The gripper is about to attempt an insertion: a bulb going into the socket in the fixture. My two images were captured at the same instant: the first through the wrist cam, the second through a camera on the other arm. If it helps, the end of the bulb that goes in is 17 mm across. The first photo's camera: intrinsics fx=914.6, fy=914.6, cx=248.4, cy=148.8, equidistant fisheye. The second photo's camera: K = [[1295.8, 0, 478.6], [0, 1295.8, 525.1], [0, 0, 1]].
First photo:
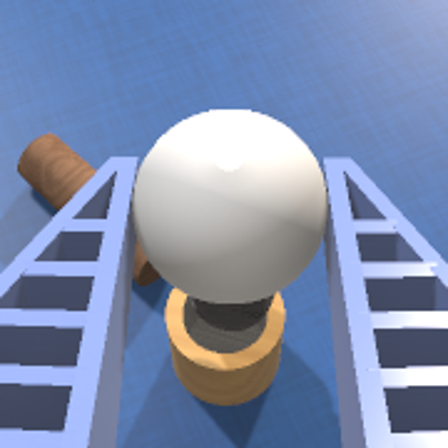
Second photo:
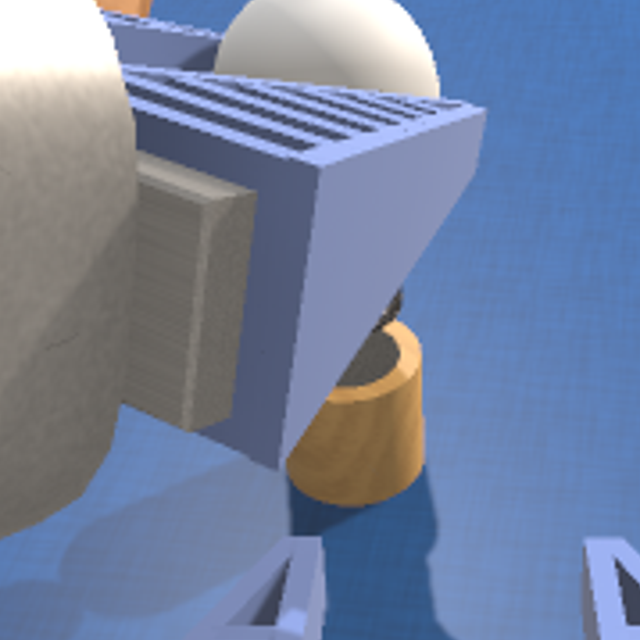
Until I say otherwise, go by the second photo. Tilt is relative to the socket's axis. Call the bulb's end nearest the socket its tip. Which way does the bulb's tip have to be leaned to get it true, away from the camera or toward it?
Toward

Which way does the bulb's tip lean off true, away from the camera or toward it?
Away

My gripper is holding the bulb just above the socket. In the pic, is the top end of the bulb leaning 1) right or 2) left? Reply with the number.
2

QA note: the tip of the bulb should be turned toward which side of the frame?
Left

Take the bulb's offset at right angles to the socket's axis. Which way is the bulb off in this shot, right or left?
It's off to the right.
